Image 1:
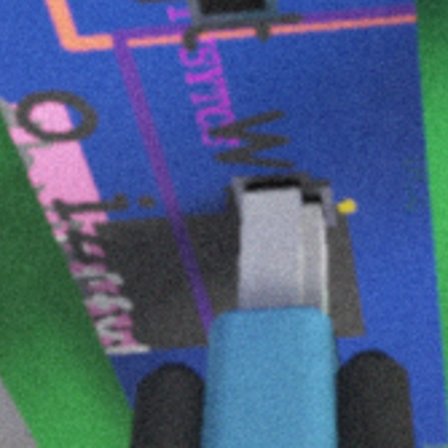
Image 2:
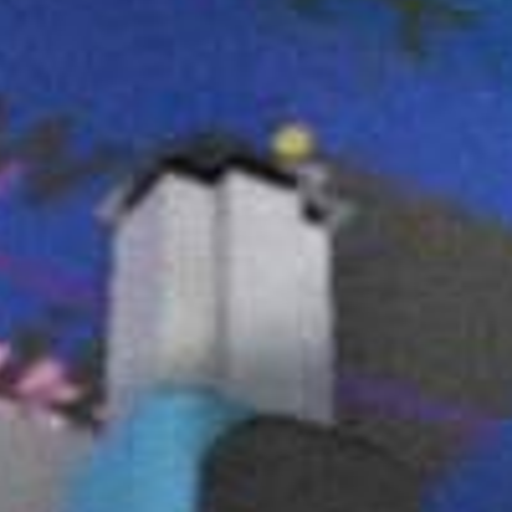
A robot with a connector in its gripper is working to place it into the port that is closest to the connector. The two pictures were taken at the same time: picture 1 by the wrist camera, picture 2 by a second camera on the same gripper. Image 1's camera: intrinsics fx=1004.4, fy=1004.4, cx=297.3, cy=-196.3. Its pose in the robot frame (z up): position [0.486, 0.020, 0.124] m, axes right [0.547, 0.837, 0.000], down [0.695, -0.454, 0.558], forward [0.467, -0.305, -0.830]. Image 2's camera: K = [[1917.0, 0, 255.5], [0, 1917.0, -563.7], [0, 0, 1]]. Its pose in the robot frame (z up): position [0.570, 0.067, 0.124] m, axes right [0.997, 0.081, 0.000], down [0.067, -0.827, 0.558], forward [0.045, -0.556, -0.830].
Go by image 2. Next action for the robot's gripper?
It's lined up and straight, so guide it straight in.
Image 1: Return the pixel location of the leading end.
(277, 218)
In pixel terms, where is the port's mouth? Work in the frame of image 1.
(278, 209)
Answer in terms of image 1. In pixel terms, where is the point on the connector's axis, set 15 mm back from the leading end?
(275, 342)
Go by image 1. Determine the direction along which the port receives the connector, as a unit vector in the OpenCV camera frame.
[0.00, -0.56, 0.83]
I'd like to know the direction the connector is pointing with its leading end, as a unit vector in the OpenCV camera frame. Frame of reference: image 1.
[0.00, -0.56, 0.83]
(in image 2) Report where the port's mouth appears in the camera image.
(224, 210)
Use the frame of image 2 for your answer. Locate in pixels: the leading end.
(221, 227)
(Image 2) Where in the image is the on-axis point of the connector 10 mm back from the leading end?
(219, 378)
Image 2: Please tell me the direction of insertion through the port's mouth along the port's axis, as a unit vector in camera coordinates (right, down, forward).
[0.00, -0.56, 0.83]
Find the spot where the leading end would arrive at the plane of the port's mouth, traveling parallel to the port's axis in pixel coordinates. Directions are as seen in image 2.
(221, 209)
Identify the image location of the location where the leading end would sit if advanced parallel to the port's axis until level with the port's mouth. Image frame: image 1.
(277, 209)
